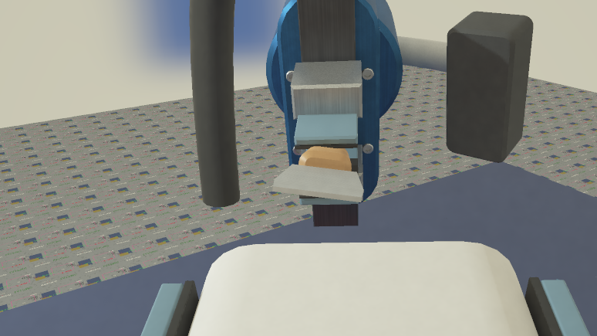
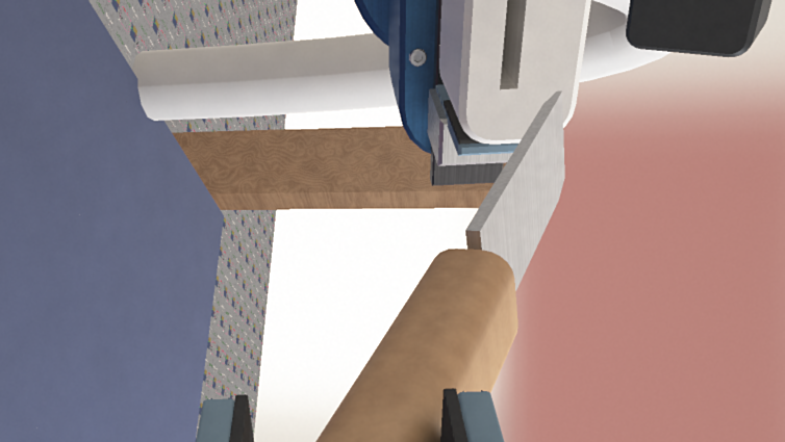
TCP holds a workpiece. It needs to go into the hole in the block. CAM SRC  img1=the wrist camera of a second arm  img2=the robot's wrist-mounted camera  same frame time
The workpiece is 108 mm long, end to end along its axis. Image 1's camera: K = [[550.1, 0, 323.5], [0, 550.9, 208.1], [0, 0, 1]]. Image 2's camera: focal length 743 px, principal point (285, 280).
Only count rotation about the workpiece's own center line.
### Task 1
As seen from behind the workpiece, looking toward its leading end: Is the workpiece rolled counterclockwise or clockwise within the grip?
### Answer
Counterclockwise
